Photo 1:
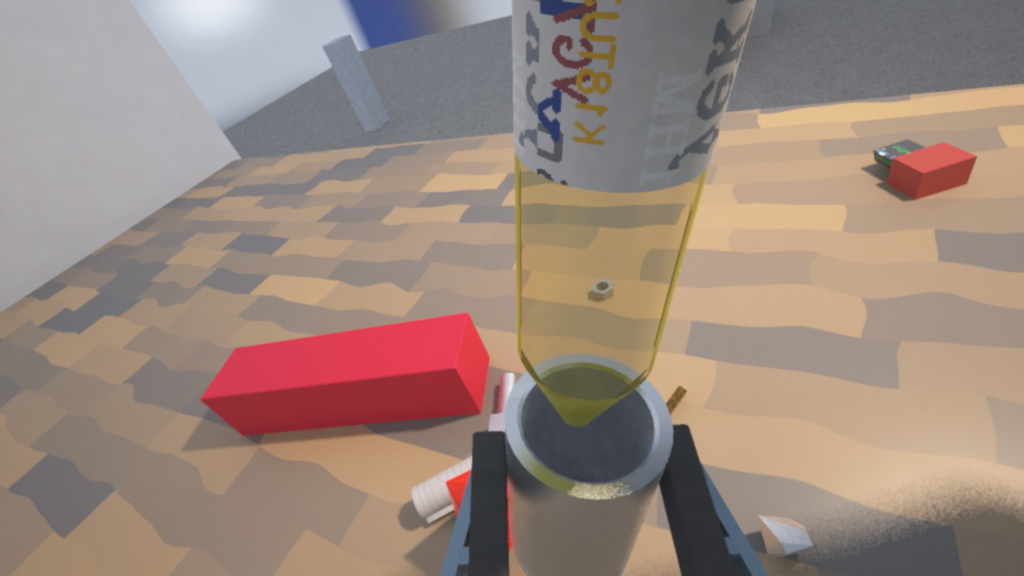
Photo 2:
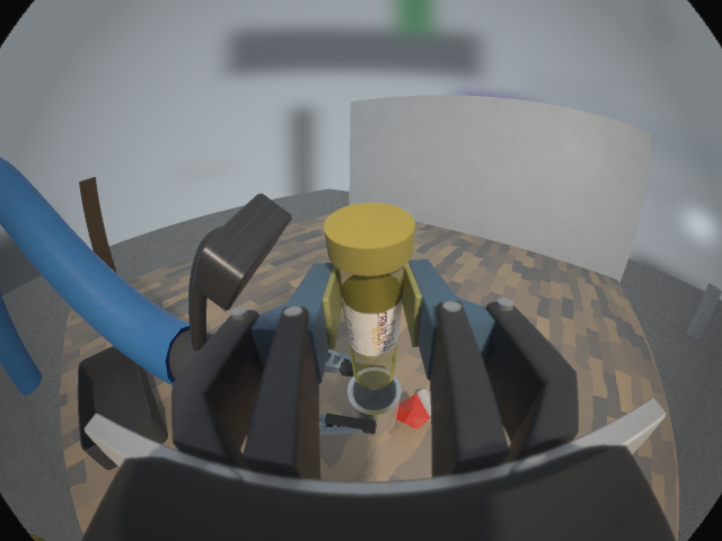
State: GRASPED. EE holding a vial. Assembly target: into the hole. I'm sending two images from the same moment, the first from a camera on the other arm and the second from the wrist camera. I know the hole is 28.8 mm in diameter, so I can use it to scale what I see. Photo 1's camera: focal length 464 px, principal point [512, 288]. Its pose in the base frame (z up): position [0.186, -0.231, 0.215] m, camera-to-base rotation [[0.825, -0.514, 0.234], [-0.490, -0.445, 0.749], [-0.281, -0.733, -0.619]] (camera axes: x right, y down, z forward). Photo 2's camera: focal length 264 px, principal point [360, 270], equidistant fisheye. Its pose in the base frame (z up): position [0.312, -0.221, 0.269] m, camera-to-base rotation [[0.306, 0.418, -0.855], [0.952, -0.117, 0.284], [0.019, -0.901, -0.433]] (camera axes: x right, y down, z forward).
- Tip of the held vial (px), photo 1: [576, 414]
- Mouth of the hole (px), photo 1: [587, 416]
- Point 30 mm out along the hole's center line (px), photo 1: [602, 317]
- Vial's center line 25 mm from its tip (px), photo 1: [586, 333]
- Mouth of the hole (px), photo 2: [374, 390]
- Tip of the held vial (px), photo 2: [374, 385]
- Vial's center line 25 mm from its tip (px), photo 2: [374, 368]
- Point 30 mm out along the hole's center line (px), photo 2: [373, 369]
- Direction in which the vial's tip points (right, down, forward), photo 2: [0.05, 0.76, 0.65]
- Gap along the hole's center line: 1 mm
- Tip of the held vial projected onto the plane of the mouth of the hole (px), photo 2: [374, 386]
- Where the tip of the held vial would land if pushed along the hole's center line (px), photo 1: [575, 418]

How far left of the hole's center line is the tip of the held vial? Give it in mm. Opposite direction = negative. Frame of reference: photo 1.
2

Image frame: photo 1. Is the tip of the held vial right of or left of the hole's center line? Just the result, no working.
Left

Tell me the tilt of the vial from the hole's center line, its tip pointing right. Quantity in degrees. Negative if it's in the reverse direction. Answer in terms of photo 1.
0

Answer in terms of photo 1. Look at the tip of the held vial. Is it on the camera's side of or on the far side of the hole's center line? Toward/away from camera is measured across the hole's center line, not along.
Camera's side

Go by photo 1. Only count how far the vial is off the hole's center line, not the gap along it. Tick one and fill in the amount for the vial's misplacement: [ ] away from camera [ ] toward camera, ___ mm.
Toward camera, 1 mm
